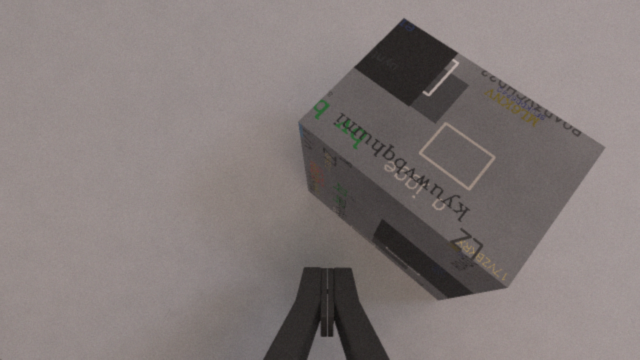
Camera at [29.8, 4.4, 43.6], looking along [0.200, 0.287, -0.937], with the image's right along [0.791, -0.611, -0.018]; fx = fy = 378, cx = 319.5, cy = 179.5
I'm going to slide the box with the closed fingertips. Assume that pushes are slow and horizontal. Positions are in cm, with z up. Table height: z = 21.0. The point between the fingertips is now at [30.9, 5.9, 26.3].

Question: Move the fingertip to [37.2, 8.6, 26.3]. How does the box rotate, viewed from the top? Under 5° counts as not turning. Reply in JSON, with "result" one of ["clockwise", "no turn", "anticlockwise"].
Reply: {"result": "clockwise"}

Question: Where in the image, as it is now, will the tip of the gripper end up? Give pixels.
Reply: [393, 154]
